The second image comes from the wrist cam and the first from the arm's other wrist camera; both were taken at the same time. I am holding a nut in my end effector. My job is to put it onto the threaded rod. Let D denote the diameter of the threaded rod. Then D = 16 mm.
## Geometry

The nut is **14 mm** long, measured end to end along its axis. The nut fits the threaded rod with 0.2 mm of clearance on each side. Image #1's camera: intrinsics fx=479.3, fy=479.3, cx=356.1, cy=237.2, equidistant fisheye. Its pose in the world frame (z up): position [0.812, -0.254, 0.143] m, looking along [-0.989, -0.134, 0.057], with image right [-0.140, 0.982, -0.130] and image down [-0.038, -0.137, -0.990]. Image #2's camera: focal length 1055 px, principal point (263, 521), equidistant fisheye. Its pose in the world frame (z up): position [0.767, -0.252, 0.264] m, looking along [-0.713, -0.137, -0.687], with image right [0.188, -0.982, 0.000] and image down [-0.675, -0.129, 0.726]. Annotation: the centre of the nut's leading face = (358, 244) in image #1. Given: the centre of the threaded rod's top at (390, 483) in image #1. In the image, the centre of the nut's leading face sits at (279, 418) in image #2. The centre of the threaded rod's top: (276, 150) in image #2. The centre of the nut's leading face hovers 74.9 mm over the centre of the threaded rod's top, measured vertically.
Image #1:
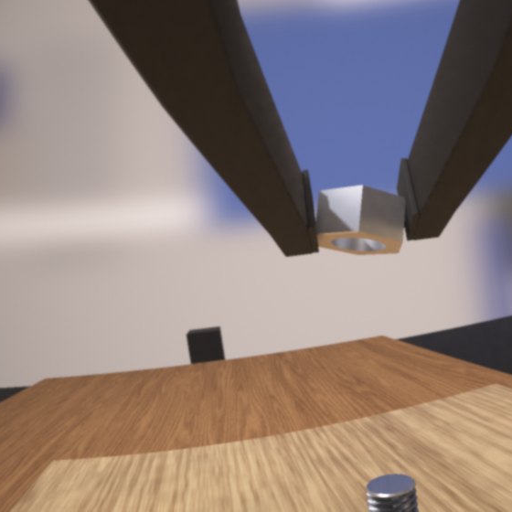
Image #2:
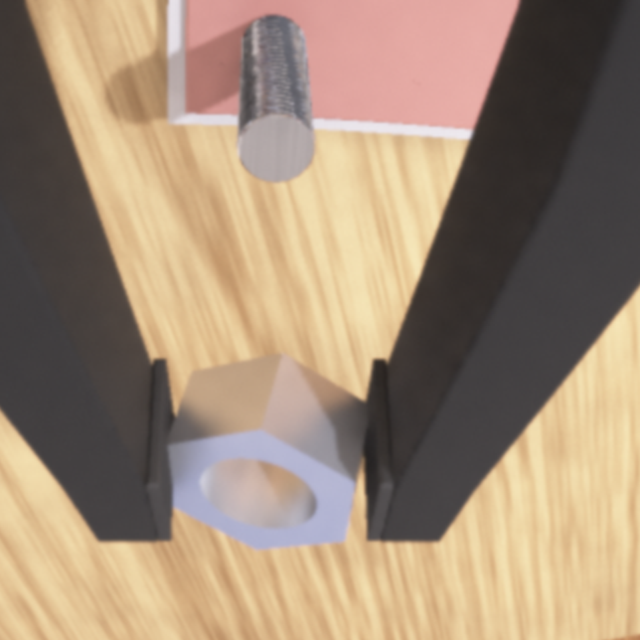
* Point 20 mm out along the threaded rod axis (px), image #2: (277, 198)
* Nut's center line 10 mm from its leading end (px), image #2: (264, 474)
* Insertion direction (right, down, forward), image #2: [0.00, -0.73, 0.69]
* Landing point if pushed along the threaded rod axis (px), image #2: (274, 175)
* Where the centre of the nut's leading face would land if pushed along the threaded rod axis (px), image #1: (388, 476)
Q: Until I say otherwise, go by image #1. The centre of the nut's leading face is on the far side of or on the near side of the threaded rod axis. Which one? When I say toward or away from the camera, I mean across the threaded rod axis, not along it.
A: Far side
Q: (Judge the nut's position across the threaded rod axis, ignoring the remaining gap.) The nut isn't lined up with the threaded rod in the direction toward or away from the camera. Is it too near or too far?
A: Too far
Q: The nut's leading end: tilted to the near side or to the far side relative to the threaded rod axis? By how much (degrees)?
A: Near side, 12°
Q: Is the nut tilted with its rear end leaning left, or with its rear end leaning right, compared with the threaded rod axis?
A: Right
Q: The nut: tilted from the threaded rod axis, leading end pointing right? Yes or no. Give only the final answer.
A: No
